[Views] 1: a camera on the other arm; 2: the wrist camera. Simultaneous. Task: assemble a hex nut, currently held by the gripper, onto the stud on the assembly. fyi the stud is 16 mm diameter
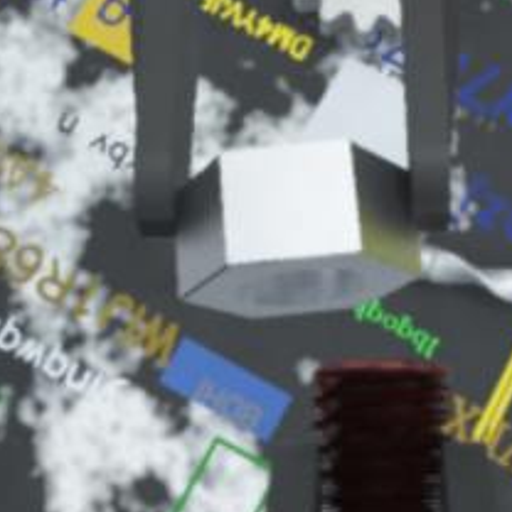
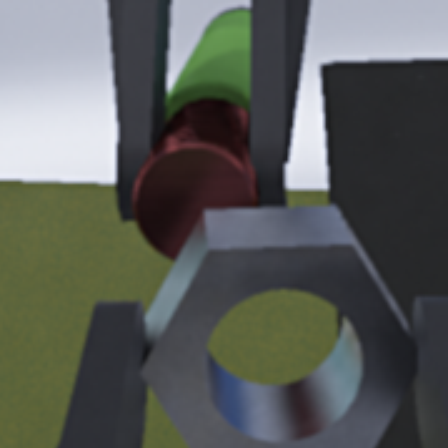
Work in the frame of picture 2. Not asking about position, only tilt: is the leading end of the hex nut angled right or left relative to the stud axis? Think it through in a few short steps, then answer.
Leading end at (271, 316)
10 mm back along its center line: (279, 352)
If it were straight, that would be at (270, 349)
The difference has a component of 10.2 px right
At about 9.44 px/mm, that's 10.2 / 9.44 = 1.1 mm
Its tail end leans asin(1.1 / 10) = 6° that way, so its leading end points left
Answer: Left
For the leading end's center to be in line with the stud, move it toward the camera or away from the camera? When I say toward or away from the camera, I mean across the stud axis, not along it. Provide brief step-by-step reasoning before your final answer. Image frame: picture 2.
Picture 2: leading end at (271, 316), stud at (194, 205)
Picture 1: leading end at (301, 288), stud at (381, 370)
Let g be the gap along the axis, d the offset away from picture 2's camera, and s the offset to the right in picture 2
s ≈ 11.3 mm
In picture 2 it looks 9.2 mm out along the axis: 0.27 g + 0.95 d - 0.13 s = 9.2
In picture 1 it looks 9.8 mm out along the axis: 0.99 g - 0.15 d - 0.03 s = 9.8
Solving: g = 11.4 mm, d = 8.0 mm
Answer: Toward
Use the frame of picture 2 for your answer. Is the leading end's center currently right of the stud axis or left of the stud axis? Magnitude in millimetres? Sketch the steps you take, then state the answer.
Leading end at (271, 316), stud at (194, 205)
Gap along the axis ≈ 11.4 mm
Pushed straight on, it lands at (273, 284)
Its miss has a component of 91.8 px right
Scale that way ≈ 8.14 px/mm
Offset = 91.8 / 8.14 = 11.3 mm
Answer: 11.3 mm right
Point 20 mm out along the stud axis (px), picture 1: (380, 196)
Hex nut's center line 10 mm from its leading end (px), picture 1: (294, 210)
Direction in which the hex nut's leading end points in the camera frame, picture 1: [0.10, 0.93, -0.35]
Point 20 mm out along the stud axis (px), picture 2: (178, 254)
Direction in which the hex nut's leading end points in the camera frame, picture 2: [-0.04, -0.14, 0.99]
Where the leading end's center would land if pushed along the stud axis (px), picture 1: (300, 382)
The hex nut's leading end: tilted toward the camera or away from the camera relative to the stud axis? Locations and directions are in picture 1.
Toward
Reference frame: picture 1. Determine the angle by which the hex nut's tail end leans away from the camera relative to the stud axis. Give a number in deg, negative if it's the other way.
2
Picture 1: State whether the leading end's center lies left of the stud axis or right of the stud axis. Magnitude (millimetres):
9.3 mm left
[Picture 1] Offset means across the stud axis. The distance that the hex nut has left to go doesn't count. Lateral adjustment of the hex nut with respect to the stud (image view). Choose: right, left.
Right
